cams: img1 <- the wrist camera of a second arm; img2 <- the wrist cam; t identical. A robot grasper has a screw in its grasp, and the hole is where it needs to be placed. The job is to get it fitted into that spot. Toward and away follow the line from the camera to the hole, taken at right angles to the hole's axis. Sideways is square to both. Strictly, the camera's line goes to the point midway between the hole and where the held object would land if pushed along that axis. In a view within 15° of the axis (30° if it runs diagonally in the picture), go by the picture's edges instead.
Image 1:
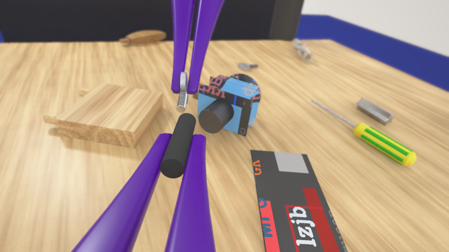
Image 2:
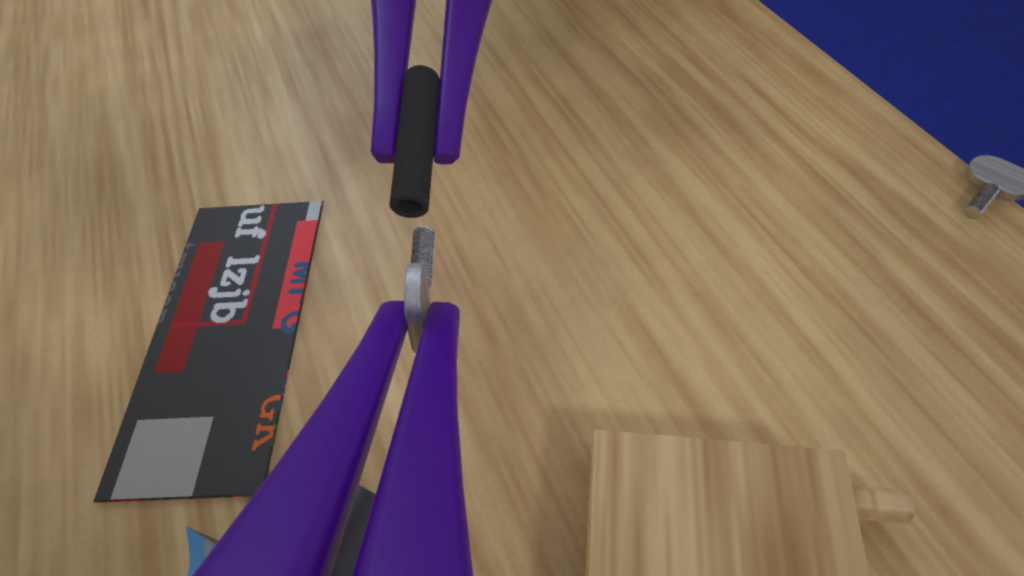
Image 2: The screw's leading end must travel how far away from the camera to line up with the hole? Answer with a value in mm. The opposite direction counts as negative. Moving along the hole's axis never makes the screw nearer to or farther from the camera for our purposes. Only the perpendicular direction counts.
3.4

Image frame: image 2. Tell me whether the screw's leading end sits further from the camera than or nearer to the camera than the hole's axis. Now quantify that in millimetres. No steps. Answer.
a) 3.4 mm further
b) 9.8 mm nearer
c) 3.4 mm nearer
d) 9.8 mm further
c

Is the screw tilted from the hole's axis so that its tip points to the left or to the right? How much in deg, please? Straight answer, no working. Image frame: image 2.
left, 0.2°

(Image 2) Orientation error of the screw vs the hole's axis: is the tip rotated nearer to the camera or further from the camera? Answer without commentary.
further

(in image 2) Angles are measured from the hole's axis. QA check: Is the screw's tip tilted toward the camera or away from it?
The tip is tilted 12.7° away from the camera.
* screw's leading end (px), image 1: [180, 109]
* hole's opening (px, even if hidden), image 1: [187, 120]
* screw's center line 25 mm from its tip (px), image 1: [185, 85]
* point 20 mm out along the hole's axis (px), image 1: [191, 105]
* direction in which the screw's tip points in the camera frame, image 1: [0.03, 0.64, -0.77]
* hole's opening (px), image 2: [409, 208]
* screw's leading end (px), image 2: [424, 233]
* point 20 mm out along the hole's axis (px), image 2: [401, 283]
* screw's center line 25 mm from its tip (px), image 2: [417, 322]
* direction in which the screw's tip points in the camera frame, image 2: [-0.04, -0.77, 0.64]
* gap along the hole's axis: 8.5 mm
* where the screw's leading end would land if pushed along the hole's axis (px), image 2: [426, 201]
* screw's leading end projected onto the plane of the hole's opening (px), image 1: [178, 115]

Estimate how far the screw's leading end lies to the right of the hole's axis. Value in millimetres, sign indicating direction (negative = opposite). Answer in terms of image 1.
-5.1

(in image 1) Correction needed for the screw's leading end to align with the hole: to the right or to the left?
right

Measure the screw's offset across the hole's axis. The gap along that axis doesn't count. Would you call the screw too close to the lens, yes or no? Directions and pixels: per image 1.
Yes

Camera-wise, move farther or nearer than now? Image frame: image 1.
Farther
